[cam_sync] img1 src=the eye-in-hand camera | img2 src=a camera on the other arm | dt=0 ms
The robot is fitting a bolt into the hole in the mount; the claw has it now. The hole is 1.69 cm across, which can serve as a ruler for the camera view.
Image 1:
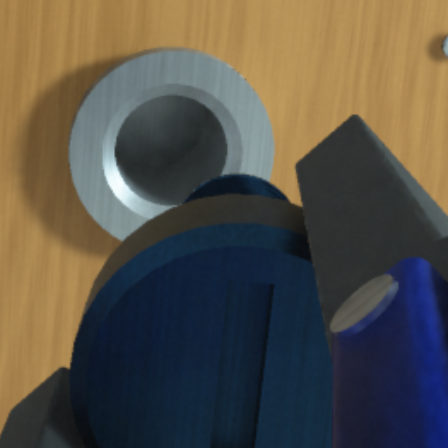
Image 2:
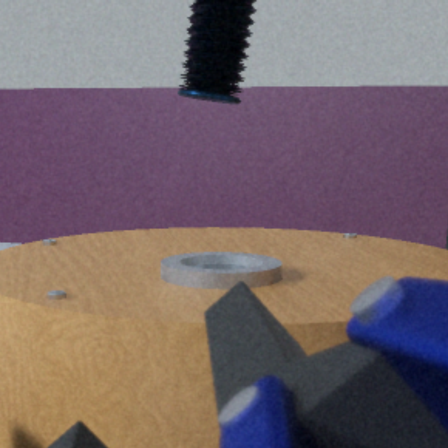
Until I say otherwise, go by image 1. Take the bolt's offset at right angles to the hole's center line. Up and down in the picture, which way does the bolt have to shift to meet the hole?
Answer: Up
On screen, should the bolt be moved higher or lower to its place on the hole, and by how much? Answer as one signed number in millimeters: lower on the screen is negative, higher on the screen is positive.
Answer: +1.0 mm
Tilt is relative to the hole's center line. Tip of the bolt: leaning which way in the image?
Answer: Right
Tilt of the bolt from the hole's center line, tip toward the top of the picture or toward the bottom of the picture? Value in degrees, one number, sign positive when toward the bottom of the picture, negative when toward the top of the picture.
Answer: 0
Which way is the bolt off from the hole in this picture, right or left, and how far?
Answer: Right, 3.5 mm
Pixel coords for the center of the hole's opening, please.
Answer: [172, 154]
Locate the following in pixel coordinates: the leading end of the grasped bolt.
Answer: [236, 233]
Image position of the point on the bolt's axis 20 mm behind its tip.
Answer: [237, 285]
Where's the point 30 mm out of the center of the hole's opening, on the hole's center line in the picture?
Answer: [198, 207]
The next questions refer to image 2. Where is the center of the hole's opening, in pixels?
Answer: [221, 261]
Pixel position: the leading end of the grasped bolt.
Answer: [208, 99]
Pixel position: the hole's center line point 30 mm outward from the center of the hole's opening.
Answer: [223, 138]
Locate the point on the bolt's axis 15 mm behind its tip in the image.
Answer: [219, 33]
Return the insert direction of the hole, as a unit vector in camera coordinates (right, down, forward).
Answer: [0.00, 0.96, 0.30]
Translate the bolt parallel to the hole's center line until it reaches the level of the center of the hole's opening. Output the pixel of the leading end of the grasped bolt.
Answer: [206, 261]
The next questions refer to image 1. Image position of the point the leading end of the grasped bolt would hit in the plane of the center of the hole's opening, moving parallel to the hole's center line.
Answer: [196, 160]
